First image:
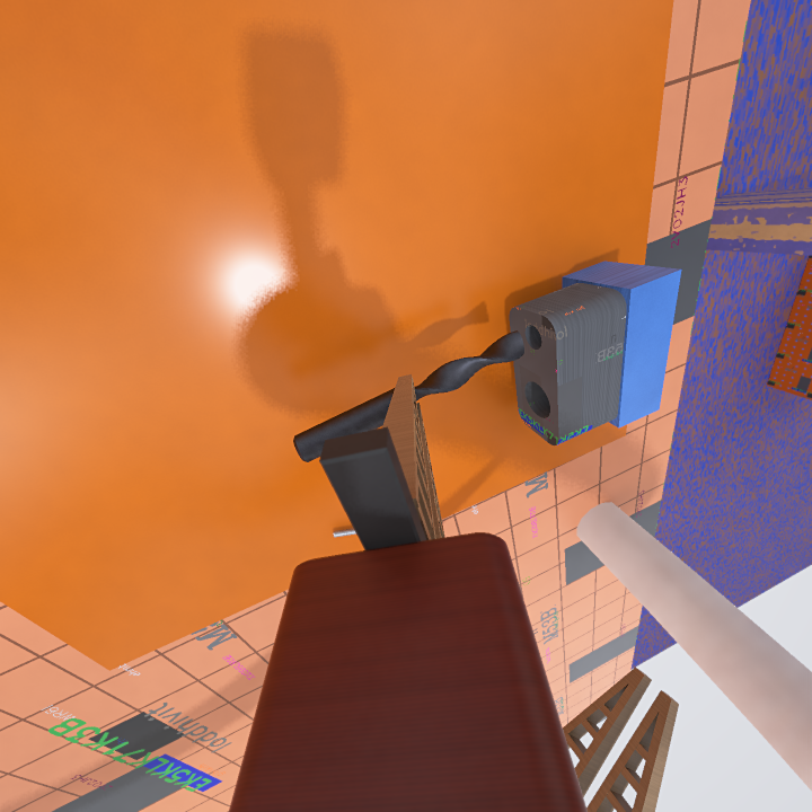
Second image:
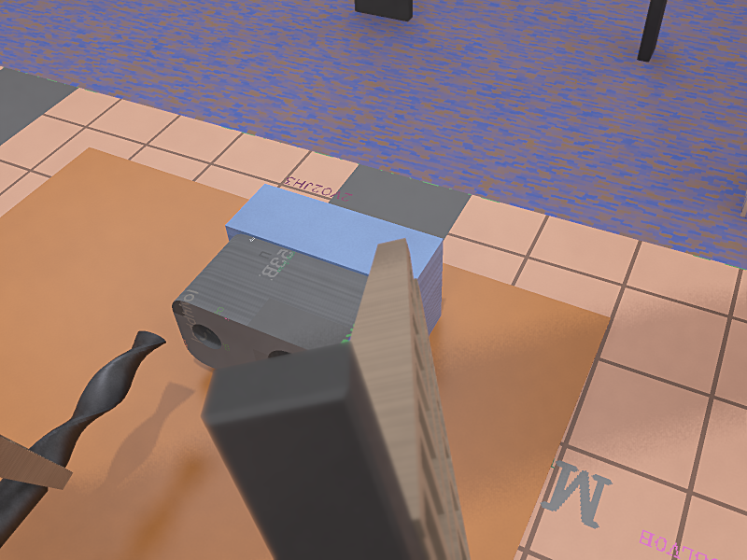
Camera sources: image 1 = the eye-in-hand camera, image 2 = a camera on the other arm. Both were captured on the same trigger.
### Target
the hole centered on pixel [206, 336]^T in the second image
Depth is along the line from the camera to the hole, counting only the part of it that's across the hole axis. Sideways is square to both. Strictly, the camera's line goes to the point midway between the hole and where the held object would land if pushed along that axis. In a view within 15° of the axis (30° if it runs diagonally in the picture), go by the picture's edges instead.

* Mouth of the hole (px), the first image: (533, 337)
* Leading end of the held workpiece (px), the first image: (519, 343)
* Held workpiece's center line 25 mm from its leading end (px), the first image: (474, 365)
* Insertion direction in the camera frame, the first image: [0.92, -0.37, 0.14]
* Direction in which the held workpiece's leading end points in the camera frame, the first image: [0.89, -0.43, 0.13]
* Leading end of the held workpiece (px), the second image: (151, 337)
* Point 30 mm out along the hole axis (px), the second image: (157, 394)
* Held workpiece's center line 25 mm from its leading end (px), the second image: (108, 388)
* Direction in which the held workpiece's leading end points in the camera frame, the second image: [0.41, -0.65, 0.64]
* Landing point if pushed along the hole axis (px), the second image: (181, 304)
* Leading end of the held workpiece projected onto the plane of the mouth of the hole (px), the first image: (551, 330)

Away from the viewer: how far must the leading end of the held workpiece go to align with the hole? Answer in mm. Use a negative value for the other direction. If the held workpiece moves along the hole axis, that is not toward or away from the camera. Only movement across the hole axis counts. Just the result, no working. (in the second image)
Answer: 7.1

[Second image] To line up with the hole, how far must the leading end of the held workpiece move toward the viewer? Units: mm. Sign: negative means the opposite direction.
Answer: -7.1

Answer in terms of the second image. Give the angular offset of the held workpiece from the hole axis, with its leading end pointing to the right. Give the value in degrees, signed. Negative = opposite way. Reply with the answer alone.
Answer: -2

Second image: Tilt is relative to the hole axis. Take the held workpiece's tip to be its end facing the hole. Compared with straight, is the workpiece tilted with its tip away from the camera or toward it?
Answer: It's tilted with its tip away from the camera.

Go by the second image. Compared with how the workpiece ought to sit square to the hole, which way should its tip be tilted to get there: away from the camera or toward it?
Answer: Toward it
